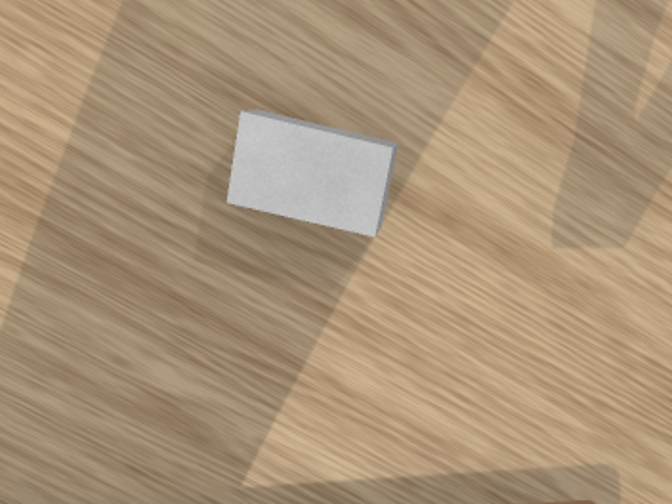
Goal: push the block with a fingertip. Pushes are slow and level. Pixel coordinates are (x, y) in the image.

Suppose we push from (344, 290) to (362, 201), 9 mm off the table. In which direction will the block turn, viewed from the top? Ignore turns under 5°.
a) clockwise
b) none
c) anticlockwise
c
